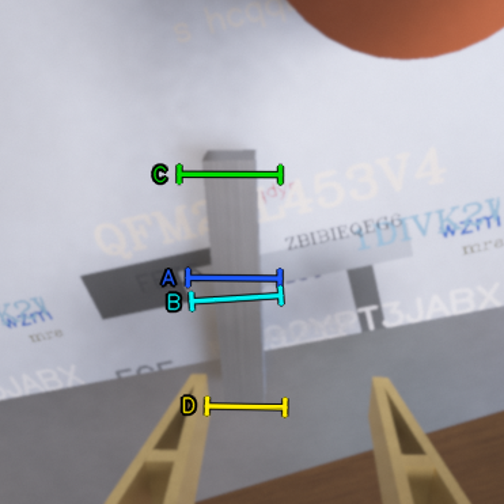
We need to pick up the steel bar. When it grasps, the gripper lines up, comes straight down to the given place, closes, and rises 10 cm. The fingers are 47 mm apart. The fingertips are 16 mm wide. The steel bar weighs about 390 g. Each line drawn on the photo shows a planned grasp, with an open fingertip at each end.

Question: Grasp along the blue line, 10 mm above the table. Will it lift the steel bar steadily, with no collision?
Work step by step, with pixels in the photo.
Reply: Open fingertips: (188, 277) and (279, 278)
Way in: clear.
The fingers overlap it by 4 mm from their tips.
Width at the pads: 23 mm
Once gripped, the pads press on it head-on.
Weight: about 390 g
Center of mass: (238, 289), 10 mm horizontally from the middle of where it's gripped
The pads can hold that.
Answer: Yes
